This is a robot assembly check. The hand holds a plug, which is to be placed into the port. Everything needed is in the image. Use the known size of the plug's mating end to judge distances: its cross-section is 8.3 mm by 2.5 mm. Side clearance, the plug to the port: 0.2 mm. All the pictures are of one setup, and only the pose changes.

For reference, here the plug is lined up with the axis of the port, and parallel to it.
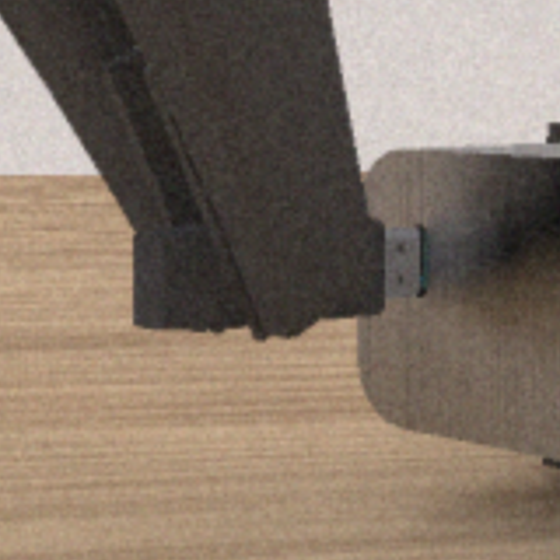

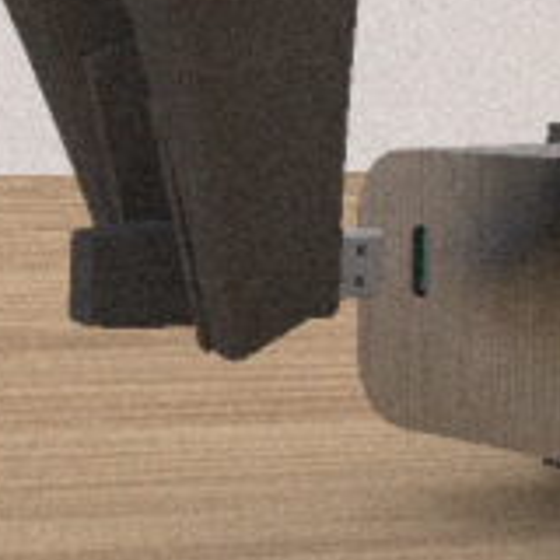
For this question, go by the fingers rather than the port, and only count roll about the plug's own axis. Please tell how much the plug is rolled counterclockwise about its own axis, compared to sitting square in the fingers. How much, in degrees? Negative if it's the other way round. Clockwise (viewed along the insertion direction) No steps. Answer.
16

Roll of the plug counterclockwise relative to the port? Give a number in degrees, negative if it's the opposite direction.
-4

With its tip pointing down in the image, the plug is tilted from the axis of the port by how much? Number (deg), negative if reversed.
1

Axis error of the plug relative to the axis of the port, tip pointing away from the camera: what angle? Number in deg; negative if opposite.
-7

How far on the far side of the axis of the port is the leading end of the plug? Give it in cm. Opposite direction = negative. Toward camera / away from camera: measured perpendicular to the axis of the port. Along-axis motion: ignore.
0.0

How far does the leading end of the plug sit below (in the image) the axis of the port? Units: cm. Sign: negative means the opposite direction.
0.0
